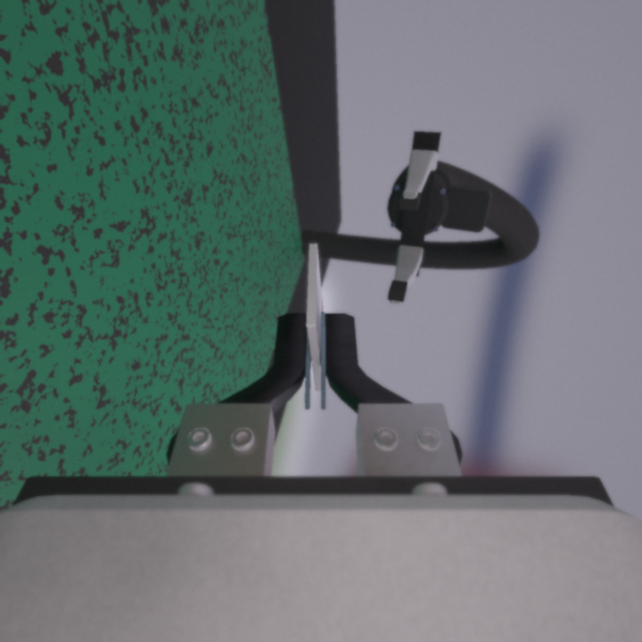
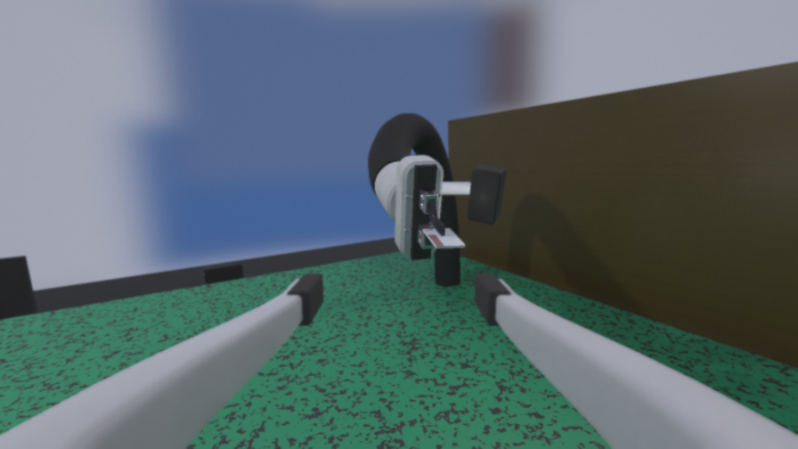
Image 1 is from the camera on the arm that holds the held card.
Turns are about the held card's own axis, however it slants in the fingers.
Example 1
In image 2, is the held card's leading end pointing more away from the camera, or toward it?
Toward
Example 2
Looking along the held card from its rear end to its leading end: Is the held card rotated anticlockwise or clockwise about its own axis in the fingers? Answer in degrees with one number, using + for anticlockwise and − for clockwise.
4
